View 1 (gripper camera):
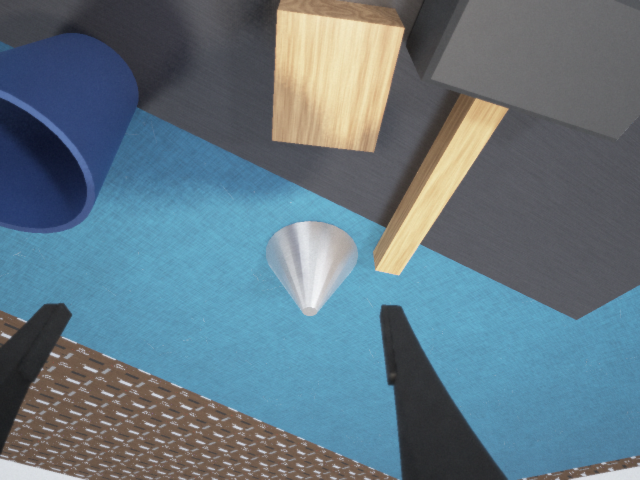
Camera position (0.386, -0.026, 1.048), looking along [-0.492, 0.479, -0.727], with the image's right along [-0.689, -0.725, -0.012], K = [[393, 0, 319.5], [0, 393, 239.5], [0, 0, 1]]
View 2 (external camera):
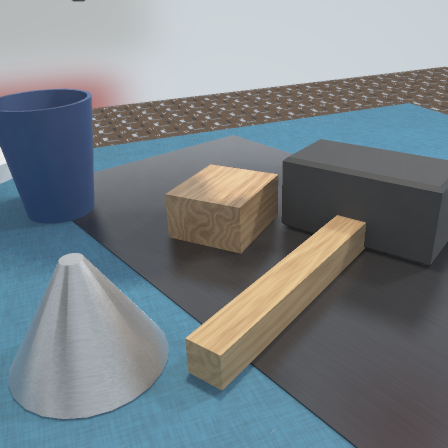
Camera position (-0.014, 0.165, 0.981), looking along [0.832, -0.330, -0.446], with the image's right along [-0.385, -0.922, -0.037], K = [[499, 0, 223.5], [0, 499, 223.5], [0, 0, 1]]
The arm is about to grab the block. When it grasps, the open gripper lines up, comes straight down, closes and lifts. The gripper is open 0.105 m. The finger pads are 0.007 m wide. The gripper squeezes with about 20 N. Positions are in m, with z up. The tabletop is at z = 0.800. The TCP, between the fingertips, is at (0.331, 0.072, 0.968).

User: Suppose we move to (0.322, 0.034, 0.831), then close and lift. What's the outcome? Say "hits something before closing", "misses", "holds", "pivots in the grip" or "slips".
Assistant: holds
